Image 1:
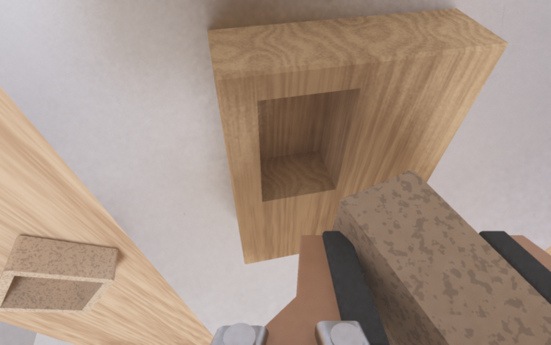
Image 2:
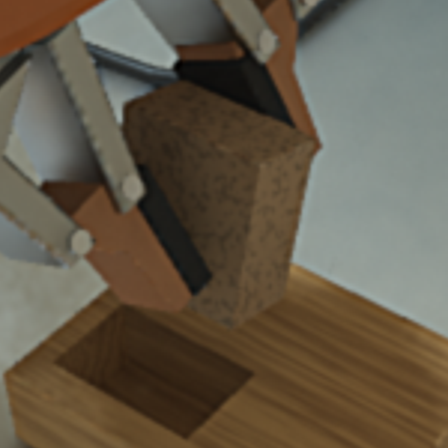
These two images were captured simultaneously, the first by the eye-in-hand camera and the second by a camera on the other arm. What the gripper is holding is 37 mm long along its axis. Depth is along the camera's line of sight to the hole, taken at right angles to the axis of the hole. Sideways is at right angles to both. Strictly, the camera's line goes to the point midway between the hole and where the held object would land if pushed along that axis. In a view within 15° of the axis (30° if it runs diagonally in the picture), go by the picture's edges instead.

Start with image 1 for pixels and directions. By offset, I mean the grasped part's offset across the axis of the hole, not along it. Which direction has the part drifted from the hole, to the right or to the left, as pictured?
It has drifted to the right.
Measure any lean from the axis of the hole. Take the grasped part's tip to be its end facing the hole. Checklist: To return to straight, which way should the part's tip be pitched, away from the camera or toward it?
The tip should be pitched 6° away from the camera.
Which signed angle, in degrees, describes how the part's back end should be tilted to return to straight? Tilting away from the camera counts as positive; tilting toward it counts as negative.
-6°
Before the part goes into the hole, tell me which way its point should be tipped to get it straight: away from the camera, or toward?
Away
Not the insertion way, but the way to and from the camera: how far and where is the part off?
8.8 mm too far from the camera
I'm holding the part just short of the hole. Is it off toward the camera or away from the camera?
It's off away from the camera.
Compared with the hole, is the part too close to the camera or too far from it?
Too far
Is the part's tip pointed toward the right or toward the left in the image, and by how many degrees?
Toward the left, 12°
